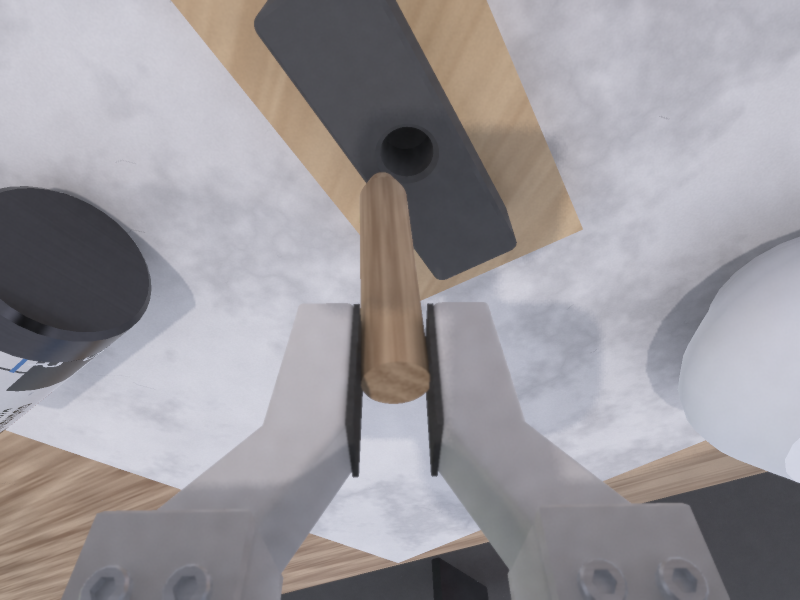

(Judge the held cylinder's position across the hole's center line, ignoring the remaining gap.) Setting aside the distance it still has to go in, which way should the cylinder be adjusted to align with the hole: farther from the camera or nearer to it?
Nearer
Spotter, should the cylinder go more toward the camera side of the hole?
Yes
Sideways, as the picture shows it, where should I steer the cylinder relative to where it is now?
Further right
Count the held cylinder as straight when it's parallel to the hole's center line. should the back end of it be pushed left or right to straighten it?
left
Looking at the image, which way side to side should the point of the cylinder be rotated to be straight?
Right
